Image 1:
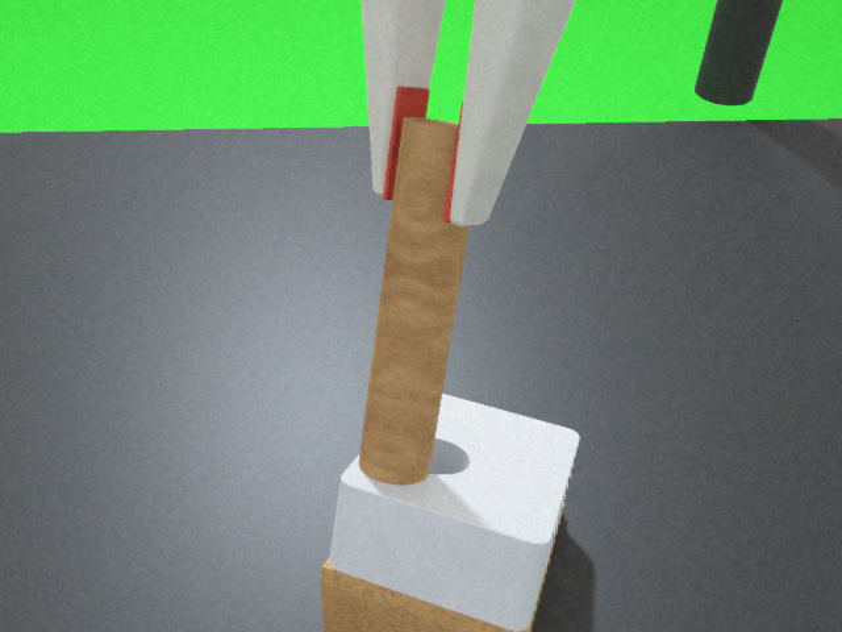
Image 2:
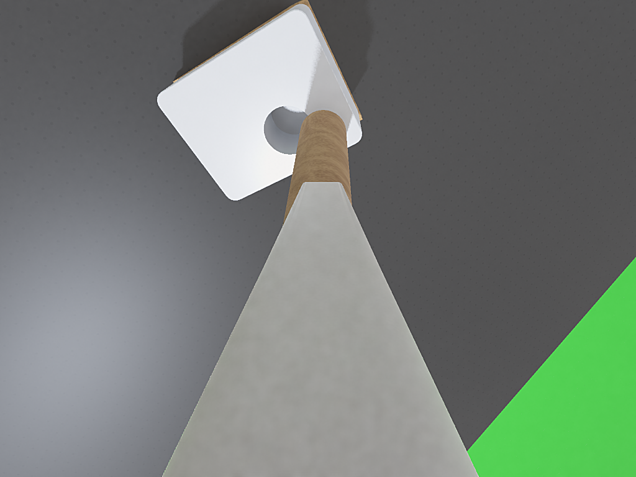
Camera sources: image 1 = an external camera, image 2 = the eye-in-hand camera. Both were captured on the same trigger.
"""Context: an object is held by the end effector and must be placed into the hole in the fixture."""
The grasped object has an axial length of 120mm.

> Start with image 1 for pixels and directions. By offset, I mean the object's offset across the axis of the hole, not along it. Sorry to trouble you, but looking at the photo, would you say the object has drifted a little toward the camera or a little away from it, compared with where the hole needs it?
toward

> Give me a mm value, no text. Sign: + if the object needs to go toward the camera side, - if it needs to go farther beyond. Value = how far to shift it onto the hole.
-14.2

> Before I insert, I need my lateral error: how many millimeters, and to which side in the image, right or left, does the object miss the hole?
13.2 mm, left
